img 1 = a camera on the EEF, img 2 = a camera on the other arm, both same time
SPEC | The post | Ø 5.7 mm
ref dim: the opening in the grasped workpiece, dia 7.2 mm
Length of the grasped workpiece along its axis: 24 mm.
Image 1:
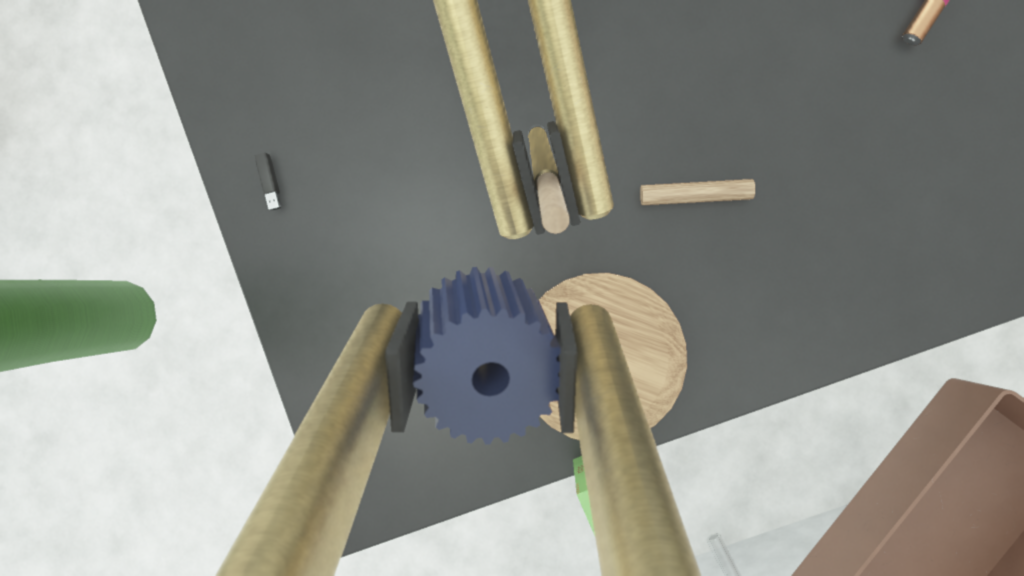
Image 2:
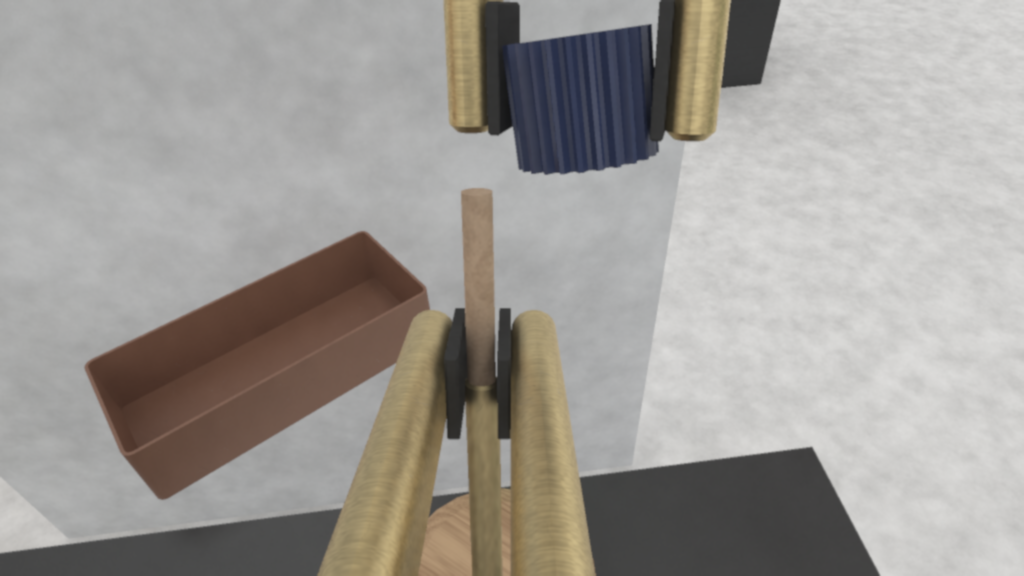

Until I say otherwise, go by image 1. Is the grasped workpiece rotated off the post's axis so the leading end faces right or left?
Left
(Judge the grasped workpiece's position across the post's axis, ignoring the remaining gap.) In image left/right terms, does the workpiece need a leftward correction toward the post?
No
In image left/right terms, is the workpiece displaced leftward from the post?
Yes
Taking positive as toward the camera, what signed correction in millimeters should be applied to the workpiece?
+24 mm
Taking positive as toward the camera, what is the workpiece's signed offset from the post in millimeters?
-24 mm
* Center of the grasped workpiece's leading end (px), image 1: [480, 327]
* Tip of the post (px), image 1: [555, 220]
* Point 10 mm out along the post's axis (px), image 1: [558, 233]
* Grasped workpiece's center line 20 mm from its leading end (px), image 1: [488, 370]
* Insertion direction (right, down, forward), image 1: [0.01, -0.35, 0.93]
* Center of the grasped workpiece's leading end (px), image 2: [587, 158]
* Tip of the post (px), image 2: [476, 191]
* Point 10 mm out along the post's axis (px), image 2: [475, 134]
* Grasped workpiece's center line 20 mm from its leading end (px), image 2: [577, 55]
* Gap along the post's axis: 2 mm
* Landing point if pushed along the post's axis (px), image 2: [587, 168]
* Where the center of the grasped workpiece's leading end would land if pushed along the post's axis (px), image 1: [480, 324]
